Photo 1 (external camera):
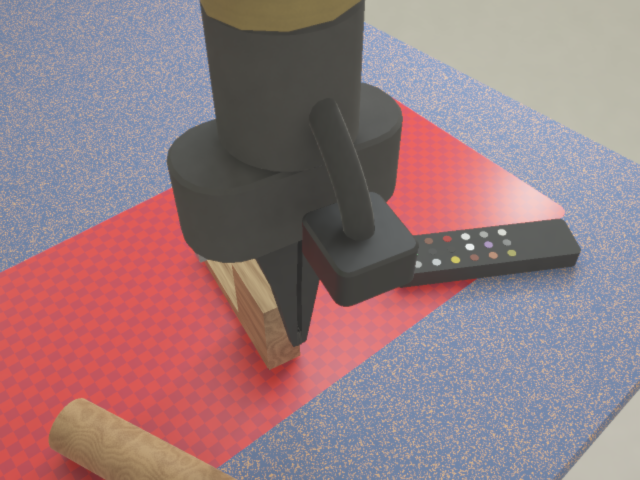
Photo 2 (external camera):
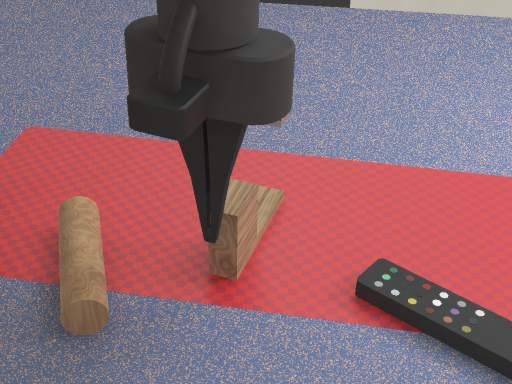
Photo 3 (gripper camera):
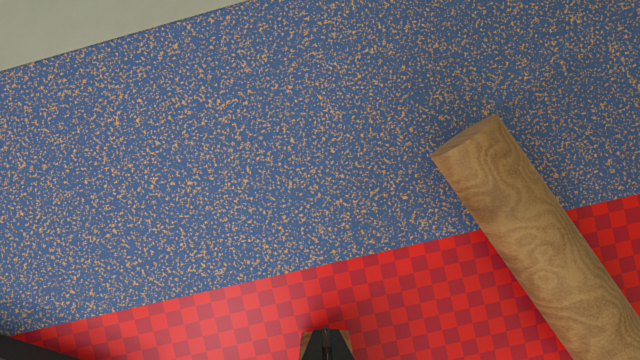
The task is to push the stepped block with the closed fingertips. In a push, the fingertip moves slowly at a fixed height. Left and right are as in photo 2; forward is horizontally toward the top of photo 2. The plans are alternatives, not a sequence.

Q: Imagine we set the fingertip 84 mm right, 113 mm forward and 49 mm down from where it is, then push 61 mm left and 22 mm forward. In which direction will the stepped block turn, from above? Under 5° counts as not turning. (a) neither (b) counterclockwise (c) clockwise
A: b

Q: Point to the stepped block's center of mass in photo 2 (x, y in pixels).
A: (239, 225)

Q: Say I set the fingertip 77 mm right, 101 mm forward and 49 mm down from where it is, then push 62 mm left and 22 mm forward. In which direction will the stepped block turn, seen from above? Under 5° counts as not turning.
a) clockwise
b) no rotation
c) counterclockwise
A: c

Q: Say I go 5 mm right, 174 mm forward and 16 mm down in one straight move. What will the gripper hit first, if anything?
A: The stepped block

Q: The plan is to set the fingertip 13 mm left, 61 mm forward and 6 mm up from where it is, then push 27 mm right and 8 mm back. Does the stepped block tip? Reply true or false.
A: true

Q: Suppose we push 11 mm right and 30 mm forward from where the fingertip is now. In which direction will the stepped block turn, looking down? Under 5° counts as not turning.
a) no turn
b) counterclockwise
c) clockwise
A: a

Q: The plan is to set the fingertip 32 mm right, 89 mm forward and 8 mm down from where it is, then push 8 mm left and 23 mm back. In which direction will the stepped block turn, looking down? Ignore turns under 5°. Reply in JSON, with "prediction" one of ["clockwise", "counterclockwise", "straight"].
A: {"prediction": "straight"}

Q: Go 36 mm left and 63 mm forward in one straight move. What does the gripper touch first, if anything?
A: Nothing

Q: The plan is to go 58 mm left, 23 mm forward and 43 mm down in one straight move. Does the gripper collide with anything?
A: No.

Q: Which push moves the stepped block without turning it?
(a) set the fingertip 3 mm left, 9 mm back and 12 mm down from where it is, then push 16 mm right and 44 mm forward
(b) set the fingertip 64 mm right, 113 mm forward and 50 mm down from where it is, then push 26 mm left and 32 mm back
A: (a)
